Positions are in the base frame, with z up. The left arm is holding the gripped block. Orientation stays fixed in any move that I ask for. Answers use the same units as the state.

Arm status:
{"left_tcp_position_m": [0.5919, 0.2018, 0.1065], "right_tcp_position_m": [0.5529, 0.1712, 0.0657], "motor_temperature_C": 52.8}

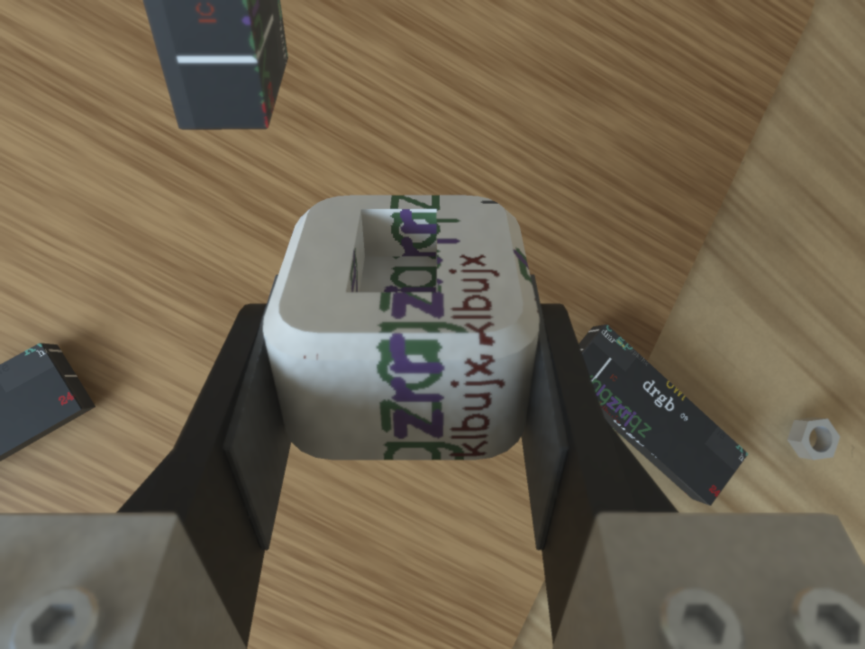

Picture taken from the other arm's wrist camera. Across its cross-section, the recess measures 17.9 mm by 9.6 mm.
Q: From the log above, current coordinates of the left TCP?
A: [0.5919, 0.2018, 0.1065]
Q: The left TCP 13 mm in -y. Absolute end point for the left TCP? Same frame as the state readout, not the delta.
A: [0.5919, 0.1888, 0.1065]
